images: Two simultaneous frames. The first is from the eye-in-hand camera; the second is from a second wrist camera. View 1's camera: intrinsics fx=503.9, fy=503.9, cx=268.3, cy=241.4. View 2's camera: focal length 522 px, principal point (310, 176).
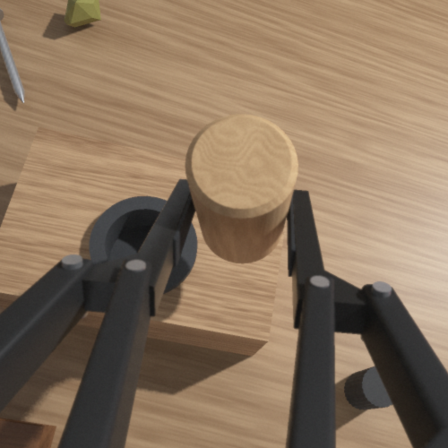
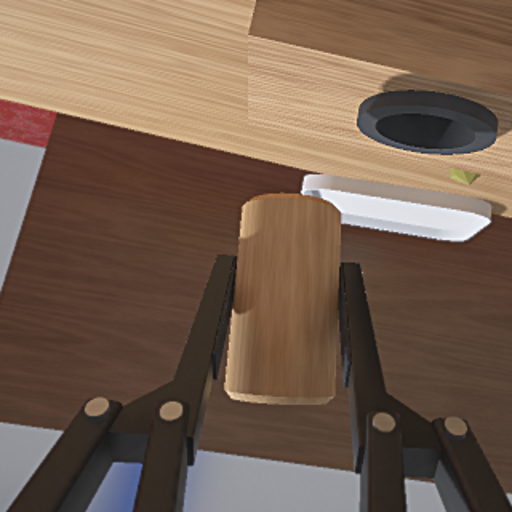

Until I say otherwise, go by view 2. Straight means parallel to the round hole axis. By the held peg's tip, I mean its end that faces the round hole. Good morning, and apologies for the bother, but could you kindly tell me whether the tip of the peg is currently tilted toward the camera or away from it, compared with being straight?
Away
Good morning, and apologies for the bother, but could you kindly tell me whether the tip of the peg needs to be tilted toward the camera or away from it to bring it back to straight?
Toward
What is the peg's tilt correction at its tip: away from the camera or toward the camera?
The tip needs 5° toward the camera.
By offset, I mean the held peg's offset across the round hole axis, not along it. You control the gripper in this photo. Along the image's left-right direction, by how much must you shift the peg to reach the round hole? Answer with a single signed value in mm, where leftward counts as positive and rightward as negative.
-38.4 mm
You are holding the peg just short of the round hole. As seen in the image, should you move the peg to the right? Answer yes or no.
Yes
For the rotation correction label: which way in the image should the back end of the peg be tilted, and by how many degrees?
Left, 8°
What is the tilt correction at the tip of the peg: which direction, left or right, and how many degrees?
Right, 8°
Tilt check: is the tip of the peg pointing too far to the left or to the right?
left
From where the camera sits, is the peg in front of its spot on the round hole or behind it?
in front
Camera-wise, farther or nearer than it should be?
Nearer
